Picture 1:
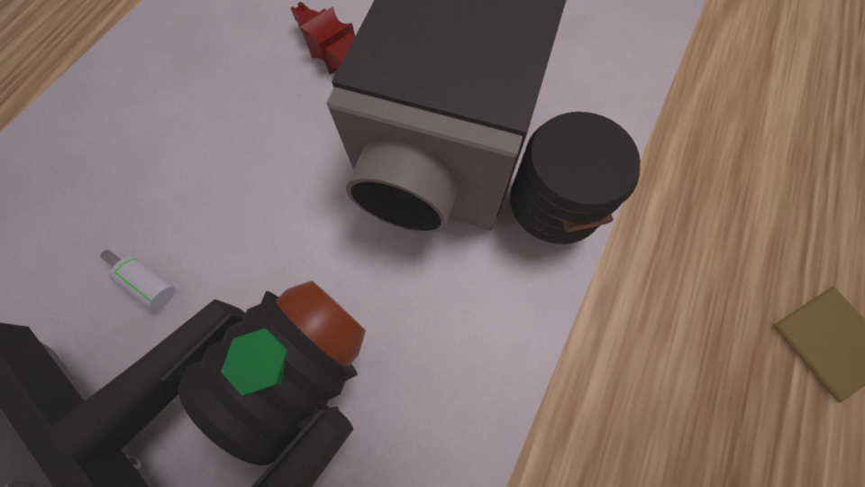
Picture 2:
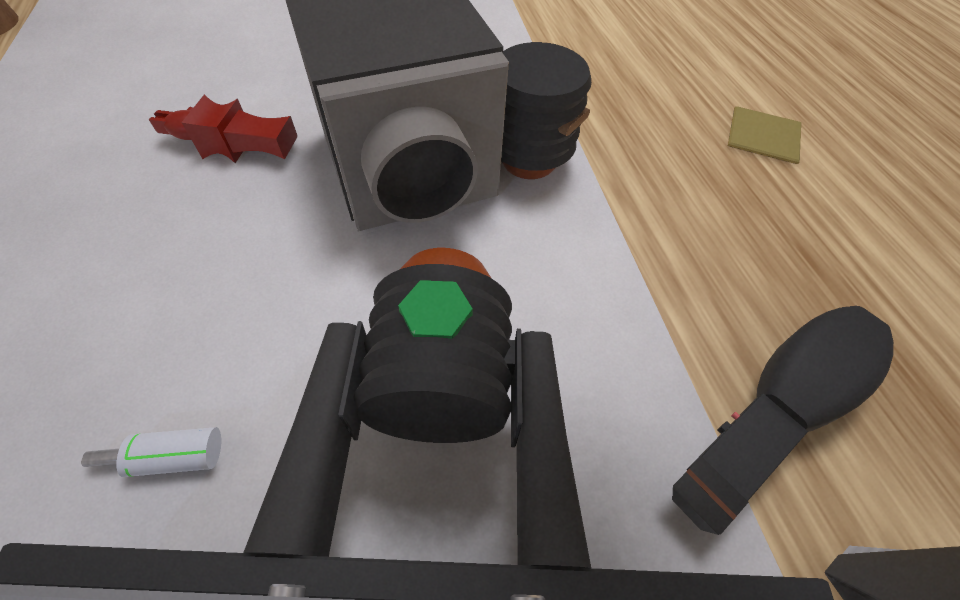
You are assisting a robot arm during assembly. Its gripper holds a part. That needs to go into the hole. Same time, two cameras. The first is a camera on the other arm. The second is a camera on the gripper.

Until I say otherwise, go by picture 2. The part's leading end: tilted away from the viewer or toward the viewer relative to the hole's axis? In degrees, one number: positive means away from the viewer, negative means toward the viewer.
6
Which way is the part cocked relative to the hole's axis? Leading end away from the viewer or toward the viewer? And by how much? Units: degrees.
away, 6°
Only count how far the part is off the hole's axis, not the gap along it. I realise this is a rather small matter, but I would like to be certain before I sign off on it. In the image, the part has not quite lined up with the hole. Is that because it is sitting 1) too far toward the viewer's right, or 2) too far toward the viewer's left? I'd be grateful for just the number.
2
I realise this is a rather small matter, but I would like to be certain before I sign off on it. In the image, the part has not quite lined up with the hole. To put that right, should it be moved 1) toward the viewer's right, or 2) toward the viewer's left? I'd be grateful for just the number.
1
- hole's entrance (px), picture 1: (395,208)
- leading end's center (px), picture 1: (339,305)
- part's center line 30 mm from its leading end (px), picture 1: (254,393)
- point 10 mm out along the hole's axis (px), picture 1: (384,238)
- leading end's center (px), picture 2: (446,273)
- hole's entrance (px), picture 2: (426,182)
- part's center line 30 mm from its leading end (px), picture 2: (435,385)
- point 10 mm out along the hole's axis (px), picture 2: (437,206)
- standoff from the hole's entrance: 0.032 m
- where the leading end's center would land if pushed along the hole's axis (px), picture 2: (409,188)
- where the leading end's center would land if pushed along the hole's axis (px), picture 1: (380,204)
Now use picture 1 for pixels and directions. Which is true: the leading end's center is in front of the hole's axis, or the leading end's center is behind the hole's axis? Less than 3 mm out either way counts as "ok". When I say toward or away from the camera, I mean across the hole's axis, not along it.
ok
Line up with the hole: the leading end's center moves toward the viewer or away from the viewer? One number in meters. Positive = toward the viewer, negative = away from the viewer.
0.002
